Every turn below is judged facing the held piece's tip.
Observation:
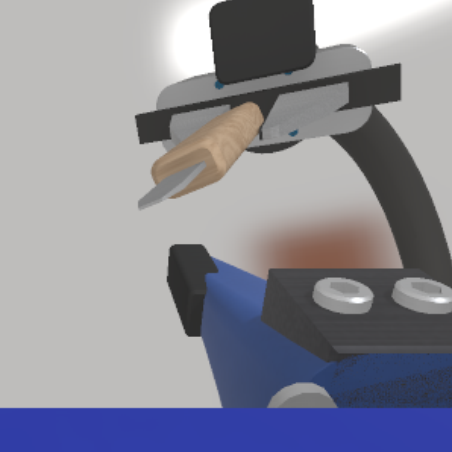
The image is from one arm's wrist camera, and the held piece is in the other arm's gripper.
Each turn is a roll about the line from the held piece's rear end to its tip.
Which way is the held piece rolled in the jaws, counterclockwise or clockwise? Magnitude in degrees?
15.9° counterclockwise
